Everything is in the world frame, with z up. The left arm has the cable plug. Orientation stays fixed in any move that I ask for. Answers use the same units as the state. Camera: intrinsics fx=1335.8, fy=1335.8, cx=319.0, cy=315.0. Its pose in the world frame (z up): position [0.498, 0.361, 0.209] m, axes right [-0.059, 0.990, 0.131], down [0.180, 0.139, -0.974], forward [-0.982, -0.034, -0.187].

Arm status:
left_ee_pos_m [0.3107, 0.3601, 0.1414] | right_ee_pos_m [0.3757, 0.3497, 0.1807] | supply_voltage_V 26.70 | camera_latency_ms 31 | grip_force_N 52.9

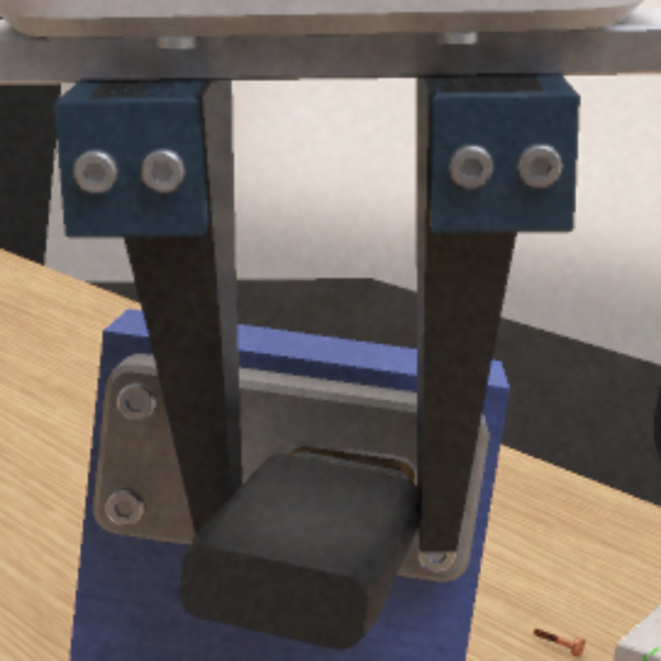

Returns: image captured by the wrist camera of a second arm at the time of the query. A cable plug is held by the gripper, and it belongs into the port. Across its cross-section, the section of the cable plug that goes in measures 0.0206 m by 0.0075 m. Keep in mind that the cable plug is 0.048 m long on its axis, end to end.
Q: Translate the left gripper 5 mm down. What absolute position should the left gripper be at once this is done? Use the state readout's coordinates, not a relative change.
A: [0.3107, 0.3601, 0.1364]
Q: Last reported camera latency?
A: 31 ms
